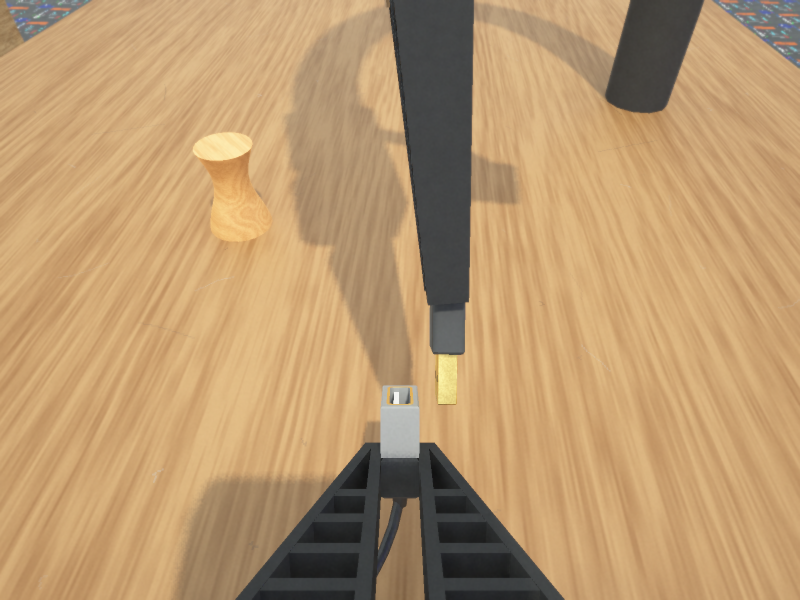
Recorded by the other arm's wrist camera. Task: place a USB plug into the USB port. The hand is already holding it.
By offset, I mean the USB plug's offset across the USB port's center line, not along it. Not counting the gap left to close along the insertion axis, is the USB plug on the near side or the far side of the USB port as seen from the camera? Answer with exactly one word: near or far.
near

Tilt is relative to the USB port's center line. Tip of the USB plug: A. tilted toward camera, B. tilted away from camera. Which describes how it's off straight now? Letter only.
A

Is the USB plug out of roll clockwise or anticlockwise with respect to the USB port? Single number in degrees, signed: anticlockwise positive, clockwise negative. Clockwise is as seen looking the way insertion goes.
-1

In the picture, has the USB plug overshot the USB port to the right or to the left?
It has overshot to the right.

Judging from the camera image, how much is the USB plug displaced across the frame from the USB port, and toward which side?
11.3 mm toward the right

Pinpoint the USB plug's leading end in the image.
(445, 399)

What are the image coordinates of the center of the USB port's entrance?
(400, 395)

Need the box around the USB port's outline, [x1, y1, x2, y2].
[389, 387, 410, 403]

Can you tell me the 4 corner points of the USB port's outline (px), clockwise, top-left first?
(390, 387), (409, 387), (410, 403), (389, 403)

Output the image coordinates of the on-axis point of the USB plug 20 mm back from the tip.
(446, 317)

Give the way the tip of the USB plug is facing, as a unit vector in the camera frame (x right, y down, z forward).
[-0.01, 1.00, 0.02]

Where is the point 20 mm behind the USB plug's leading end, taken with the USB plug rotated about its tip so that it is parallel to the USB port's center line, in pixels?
(446, 319)

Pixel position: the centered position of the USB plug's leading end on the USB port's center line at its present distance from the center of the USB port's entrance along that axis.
(400, 391)
